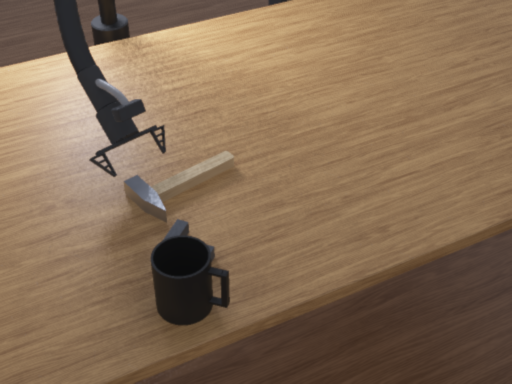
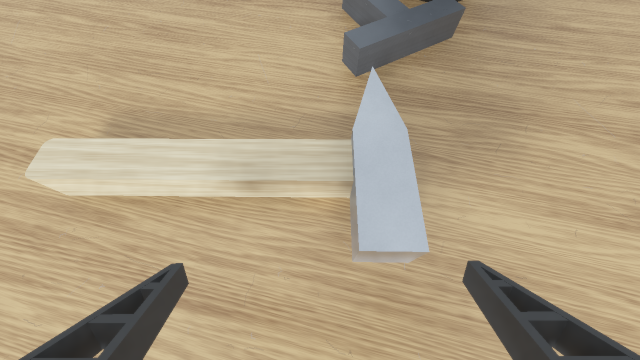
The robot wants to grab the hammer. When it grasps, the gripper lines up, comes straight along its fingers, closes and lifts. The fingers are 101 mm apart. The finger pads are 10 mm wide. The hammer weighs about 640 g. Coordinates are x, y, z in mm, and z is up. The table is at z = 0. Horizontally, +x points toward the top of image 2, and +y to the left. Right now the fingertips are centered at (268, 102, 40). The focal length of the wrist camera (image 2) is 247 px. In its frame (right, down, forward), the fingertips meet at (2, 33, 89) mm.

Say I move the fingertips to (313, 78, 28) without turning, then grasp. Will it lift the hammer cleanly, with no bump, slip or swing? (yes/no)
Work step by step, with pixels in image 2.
Open fingertips: (270, 177) and (478, 174)
Their height above the table: 28 mm
Way in: clear.
The fingers overlap it by 7 mm from their tips.
Width at the pads: 29 mm
Once gripped, the pads press on it head-on.
Weight: about 640 g
Center of mass: (360, 172)
The pads can hold that.
Answer: yes
